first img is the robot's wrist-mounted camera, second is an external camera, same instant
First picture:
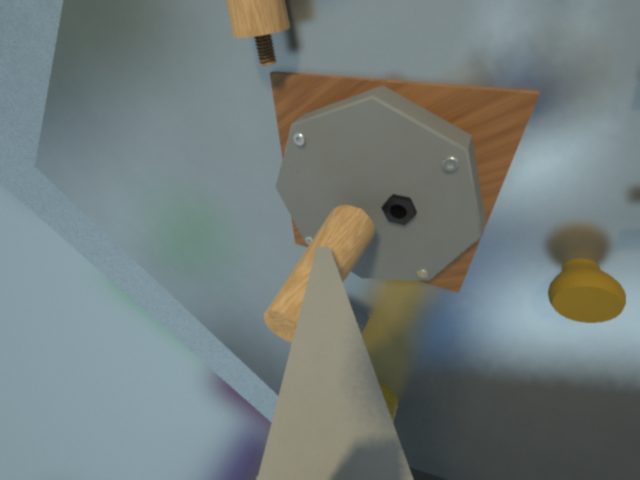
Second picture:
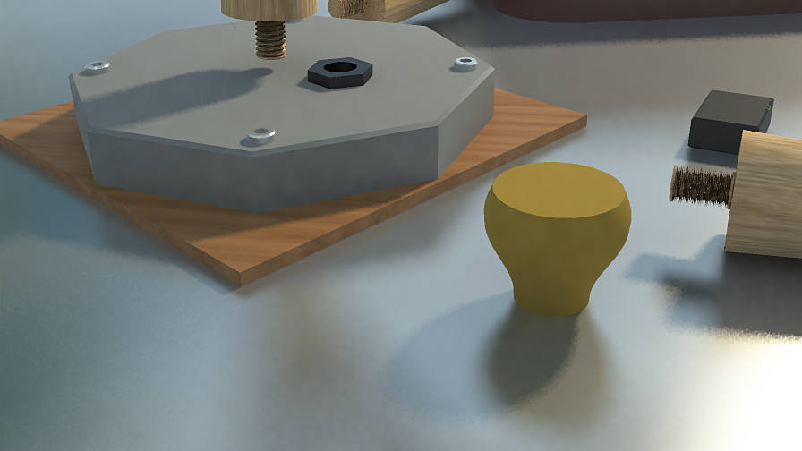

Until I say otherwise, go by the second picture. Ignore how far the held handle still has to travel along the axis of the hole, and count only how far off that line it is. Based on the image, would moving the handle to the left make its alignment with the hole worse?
Yes
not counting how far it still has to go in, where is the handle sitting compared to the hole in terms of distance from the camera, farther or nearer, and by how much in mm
farther, 11 mm
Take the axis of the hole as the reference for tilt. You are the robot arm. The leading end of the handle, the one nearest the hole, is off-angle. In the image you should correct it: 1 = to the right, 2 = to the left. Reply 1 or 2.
1
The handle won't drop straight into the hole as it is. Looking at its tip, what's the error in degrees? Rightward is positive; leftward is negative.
-3°
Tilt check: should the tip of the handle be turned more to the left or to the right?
right
